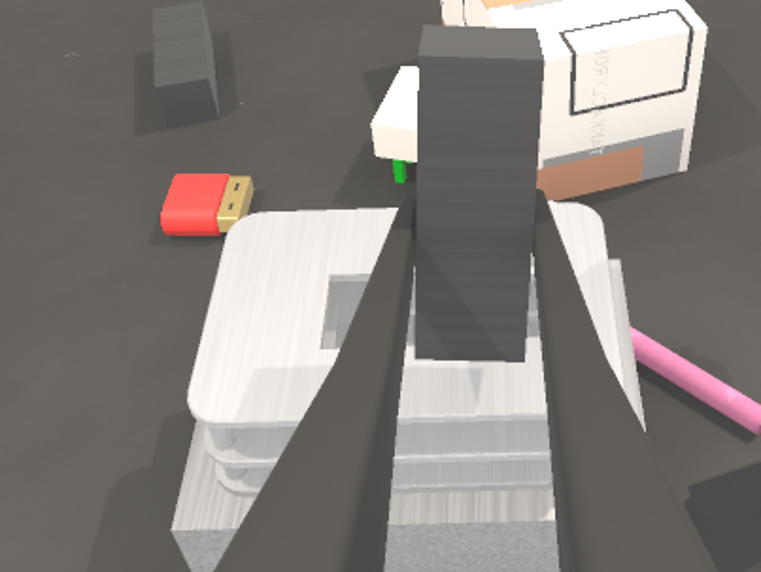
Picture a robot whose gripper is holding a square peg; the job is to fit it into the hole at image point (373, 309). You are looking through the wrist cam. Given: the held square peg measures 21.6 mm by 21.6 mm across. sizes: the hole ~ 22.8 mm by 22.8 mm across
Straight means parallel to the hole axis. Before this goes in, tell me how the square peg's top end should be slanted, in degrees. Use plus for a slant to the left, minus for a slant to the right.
+7°
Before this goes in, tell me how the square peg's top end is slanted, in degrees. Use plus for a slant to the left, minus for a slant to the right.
-7°
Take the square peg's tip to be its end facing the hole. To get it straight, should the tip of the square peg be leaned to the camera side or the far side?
Lean it 19° to the far side.
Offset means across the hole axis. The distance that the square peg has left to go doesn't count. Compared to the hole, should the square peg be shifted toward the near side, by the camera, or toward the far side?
Toward the far side, 26 mm.
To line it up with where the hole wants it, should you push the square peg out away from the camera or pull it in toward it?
Push out
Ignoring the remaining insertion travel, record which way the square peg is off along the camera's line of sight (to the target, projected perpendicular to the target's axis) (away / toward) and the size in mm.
Toward, 26 mm
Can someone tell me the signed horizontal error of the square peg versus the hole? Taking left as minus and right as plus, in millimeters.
+20 mm
